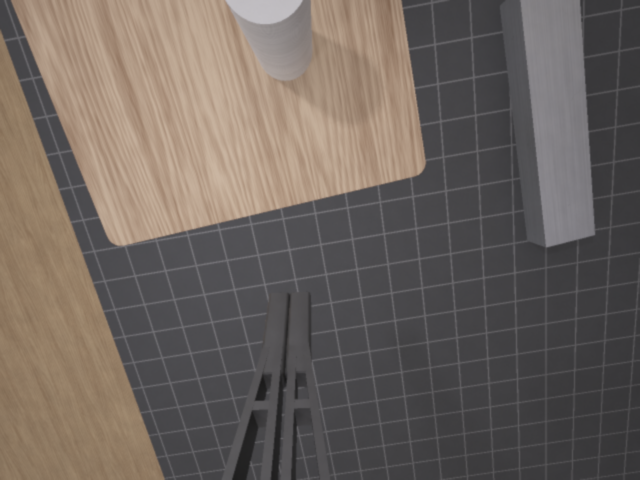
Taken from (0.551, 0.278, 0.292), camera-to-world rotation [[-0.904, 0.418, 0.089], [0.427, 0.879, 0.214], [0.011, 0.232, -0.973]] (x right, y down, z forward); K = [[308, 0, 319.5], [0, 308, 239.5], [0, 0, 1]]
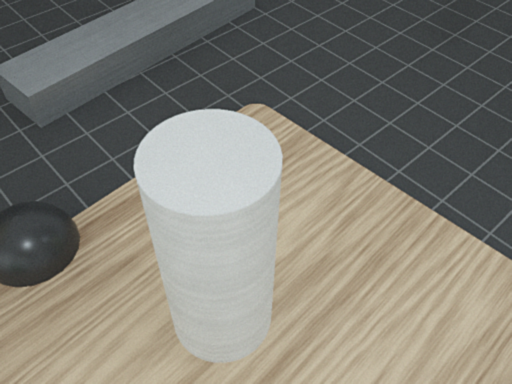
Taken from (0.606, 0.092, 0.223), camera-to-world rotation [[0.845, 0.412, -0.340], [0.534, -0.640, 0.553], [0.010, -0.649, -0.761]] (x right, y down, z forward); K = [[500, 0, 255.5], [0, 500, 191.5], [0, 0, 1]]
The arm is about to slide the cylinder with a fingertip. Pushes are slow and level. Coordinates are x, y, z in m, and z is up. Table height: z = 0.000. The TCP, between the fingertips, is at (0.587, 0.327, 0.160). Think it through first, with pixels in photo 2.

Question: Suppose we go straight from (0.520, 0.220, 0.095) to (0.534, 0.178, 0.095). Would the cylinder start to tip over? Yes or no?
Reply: Center of mass: (217, 252)
Path: (240, 107) to (209, 189)
The push is 0.095 m up, and the edge of the base is 0.023 m past the center of mass.
Tipping takes table friction over about 0.2, and most tables have more.
Answer: Yes
